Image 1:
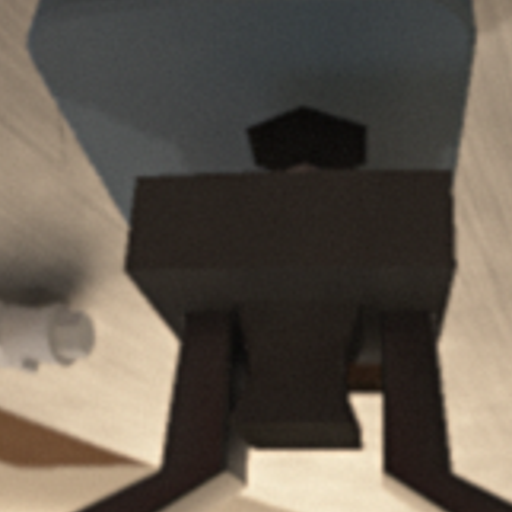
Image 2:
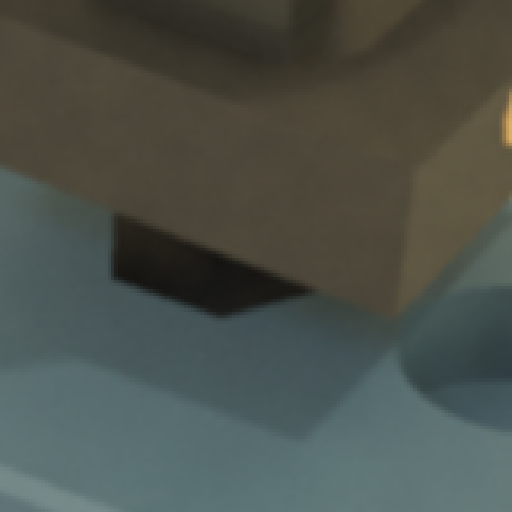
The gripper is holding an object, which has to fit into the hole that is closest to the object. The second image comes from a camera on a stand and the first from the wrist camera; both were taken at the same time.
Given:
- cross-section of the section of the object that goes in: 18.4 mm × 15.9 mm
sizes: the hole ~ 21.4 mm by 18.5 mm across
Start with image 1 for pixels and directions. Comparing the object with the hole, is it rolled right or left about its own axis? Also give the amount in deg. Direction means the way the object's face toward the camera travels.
0 degrees

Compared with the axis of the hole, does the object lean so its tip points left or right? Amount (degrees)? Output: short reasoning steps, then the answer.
Tip at [307, 186]
30 mm back along its center line: [301, 371]
If it were straight, that would be at [301, 369]
The difference has a component of 0.4 px right
At about 6.99 px/mm, that's 0.4 / 6.99 = 0.1 mm
Its rear end leans asin(0.1 / 30) = 0° that way
So: 0 degrees

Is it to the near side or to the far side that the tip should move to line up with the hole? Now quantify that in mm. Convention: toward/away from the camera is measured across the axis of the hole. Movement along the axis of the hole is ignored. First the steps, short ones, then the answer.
Image 1: tip at [307, 186], hole at [308, 146]
Image 2: tip at [261, 216], hole at [219, 250]
Let g be the gap along the axis, d the offset away from image 1's camera, and s the offset to the right in image 1
s ≈ 0.2 mm
In image 1 it looks 6.3 mm out along the axis: 0.82 g + 0.57 d = 6.3
In image 2 it looks 3.1 mm out along the axis: 0.85 g - 0.29 d + 0.45 s = 3.1
Solving: g = 4.9 mm, d = 4.0 mm
So: Near side, 4.0 mm

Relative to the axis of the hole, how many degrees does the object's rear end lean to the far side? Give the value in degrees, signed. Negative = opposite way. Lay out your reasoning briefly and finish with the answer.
Tip at [307, 186]
30 mm back along its center line: [301, 371]
If it were straight, that would be at [301, 369]
The difference has a component of 2.4 px to the far side
At about 2.16 px/mm, that's 2.4 / 2.16 = 1.1 mm
Its rear end leans asin(1.1 / 30) = 2° that way, so its tip points to the near side
So: 2

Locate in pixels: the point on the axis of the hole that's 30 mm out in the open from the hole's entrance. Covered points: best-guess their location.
[301, 326]

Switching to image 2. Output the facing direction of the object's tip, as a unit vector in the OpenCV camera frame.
[-0.12, 0.79, 0.60]

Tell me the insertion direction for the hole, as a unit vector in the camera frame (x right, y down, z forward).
[-0.09, 0.81, 0.59]

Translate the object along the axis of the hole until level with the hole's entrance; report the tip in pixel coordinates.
[257, 265]

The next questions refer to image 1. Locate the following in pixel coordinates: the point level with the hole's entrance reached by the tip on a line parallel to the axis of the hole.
[309, 160]

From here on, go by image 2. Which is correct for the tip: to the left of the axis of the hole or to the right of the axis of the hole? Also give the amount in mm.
Right, 3.4 mm
